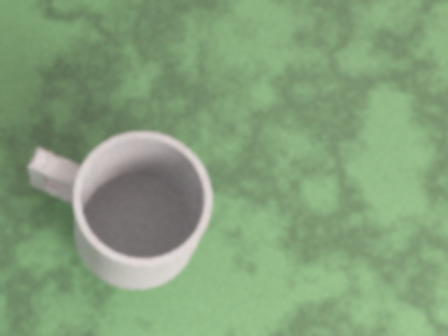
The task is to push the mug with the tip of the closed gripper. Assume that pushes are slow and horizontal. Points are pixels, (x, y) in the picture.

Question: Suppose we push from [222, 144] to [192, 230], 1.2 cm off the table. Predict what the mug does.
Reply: It slides, and turns clockwise by about 30° (seen from above).
